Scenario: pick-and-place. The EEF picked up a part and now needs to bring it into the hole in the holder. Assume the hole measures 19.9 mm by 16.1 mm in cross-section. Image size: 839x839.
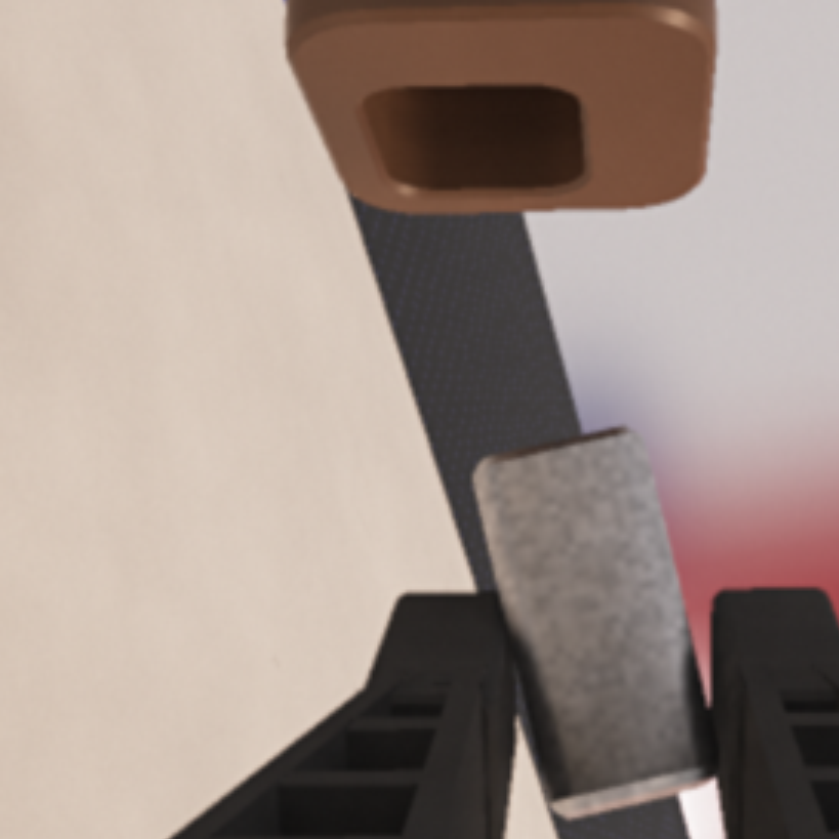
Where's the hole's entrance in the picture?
[478, 145]
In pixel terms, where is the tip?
[558, 464]
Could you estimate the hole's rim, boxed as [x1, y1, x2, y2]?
[354, 86, 587, 197]
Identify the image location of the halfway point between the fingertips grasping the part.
[612, 672]
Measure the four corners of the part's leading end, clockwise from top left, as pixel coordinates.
[480, 458], [629, 423], [627, 470], [494, 501]
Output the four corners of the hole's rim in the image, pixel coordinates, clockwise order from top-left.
[354, 91], [578, 86], [587, 193], [393, 197]
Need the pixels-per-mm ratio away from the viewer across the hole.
5.4
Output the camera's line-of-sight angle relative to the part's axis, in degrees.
76.7
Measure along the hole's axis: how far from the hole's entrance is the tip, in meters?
0.0258 m
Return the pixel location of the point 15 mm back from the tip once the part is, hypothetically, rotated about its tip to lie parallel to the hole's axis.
[559, 664]
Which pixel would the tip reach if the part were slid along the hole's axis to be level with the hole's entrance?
[555, 131]
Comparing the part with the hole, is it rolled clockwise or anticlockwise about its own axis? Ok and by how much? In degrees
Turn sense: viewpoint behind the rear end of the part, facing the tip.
0.9° clockwise
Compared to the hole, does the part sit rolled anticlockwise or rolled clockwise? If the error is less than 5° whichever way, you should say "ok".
ok
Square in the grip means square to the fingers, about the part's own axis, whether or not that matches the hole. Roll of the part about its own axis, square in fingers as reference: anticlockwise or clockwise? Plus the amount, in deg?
0.0°
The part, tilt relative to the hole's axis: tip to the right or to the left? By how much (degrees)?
12.6° left
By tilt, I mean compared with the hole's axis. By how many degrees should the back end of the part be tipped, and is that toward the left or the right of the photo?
12.6°, toward the left.
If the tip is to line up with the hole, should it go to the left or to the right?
left
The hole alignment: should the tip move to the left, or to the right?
left
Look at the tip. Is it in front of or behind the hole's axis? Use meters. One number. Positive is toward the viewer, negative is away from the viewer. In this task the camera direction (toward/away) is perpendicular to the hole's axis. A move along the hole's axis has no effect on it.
+0.0027
